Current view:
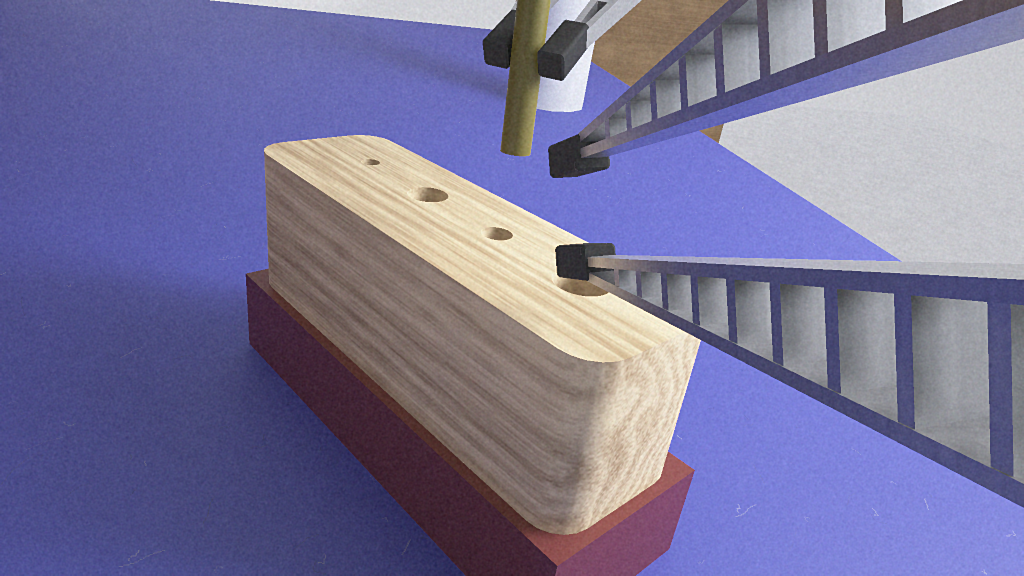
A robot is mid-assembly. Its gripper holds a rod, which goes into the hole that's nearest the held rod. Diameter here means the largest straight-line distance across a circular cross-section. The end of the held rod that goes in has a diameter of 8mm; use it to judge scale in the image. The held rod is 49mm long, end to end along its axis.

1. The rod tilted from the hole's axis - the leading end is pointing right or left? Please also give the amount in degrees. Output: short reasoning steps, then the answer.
Leading end at [515, 152]
30 mm back along its center line: [530, 30]
If it were straight, that would be at [531, 31]
The difference has a component of 1.3 px left
At about 4.13 px/mm, that's 1.3 / 4.13 = 0.3 mm
Its rear end leans asin(0.3 / 30) = 1° that way, so its leading end points right
Answer: Right, 1°

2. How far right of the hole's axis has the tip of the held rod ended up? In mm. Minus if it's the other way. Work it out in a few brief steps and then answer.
Leading end at [515, 152], hole at [496, 233]
Gap along the axis ≈ 22.7 mm
Pushed straight in, it lands at [504, 232]
Its miss has a component of 7.6 px right
Scale that way ≈ 3.65 px/mm
Offset = 7.6 / 3.65 = 2.1 mm
Answer: +2.1

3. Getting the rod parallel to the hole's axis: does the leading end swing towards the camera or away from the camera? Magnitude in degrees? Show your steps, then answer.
Leading end at [515, 152]
30 mm back along its center line: [530, 30]
If it were straight, that would be at [531, 31]
The difference has a component of 1.2 px away from the camera
At about 0.55 px/mm, that's 1.2 / 0.55 = 2.2 mm
Its rear end leans asin(2.2 / 30) = 4° that way, so its leading end points towards the camera
Answer: Away, 4°

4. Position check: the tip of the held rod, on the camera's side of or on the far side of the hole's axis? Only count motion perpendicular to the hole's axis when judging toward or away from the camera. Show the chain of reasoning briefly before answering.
Leading end at [515, 152], hole at [496, 233]
Gap along the axis ≈ 22.7 mm
Pushed straight in, it lands at [504, 232]
Its miss has a component of 2.4 px away from the camera
Scale that way ≈ 1.43 px/mm
Offset = 2.4 / 1.43 = 1.7 mm
Answer: Far side

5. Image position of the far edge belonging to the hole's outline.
[497, 227]

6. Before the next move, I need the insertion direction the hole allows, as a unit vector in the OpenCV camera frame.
[-0.13, 0.88, 0.46]

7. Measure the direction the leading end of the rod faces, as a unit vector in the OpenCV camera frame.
[-0.12, 0.91, 0.39]

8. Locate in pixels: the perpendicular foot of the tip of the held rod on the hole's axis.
[507, 153]
